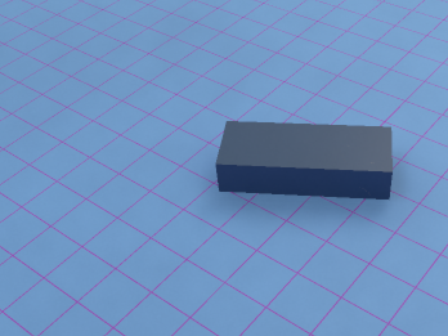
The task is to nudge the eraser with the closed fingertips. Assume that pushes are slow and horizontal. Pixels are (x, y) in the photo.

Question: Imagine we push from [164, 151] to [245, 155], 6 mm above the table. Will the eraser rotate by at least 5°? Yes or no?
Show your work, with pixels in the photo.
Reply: In the photo, it goes mostly right.
The center of mass is at [305, 159].
The push's line passes through the center of mass.
Pushing right, through the center of mass, slides it with almost no turn.
Answer: No
